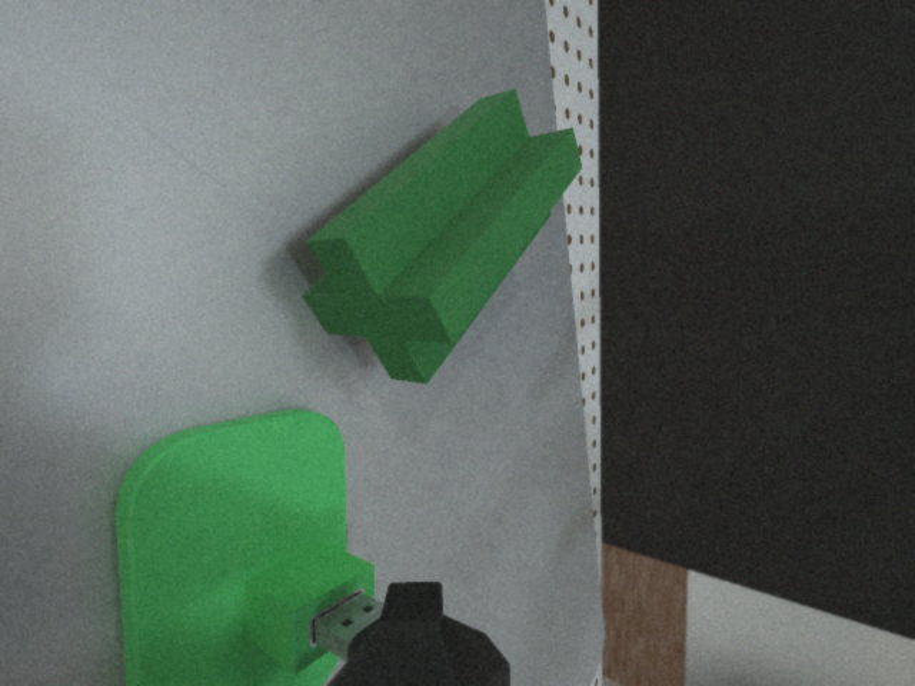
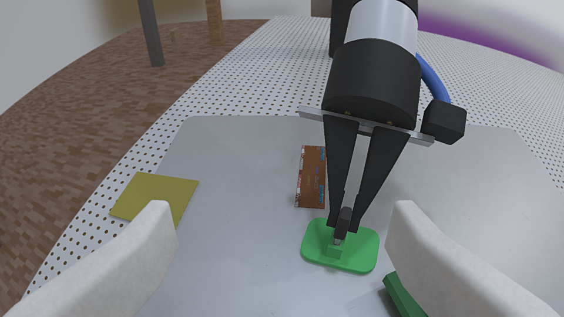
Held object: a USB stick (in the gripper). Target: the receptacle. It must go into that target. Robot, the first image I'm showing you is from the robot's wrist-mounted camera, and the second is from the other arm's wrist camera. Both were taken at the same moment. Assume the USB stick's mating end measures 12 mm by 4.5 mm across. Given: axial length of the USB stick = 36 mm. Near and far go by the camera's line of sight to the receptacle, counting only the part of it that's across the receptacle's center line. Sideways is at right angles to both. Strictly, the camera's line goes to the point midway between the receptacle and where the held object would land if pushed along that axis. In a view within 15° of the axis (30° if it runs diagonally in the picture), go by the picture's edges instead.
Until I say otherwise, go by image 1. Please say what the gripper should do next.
It's lined up and straight, so slide it straight in.
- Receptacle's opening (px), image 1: [337, 615]
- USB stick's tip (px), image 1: [339, 616]
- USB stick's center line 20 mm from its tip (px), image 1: [413, 657]
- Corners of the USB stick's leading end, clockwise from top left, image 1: [313, 621], [361, 591], [362, 612], [314, 643]
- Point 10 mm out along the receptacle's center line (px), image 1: [372, 636]
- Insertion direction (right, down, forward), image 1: [-0.80, -0.06, 0.60]
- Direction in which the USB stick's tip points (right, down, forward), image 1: [-0.80, -0.03, 0.60]
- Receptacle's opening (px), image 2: [337, 238]
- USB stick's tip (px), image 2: [337, 238]
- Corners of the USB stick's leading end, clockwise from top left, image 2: [336, 232], [341, 233], [338, 245], [333, 244]
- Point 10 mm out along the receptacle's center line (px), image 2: [339, 232]
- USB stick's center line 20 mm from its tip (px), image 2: [342, 225]
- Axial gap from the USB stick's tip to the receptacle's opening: 0 mm
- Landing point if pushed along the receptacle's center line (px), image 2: [337, 238]
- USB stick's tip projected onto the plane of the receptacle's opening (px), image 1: [338, 615]
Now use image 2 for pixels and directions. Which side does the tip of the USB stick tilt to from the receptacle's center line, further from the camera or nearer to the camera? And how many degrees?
0°
